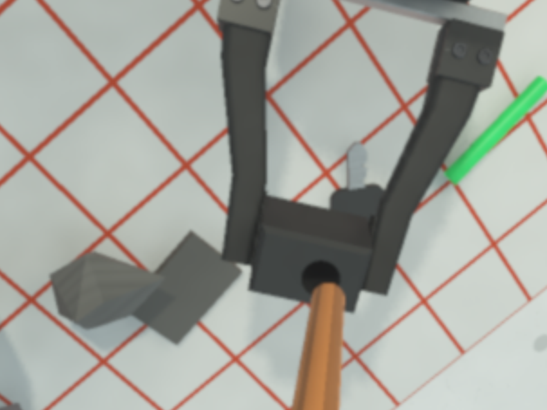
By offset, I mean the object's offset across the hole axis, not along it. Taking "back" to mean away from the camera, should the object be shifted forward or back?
back
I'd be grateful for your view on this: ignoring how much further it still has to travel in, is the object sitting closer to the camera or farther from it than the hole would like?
closer
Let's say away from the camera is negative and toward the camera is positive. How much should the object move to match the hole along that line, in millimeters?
-5 mm
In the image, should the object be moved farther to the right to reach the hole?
No
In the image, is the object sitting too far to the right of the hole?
Yes
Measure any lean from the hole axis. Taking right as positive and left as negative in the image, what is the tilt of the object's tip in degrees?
2°
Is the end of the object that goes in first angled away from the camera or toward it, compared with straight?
away
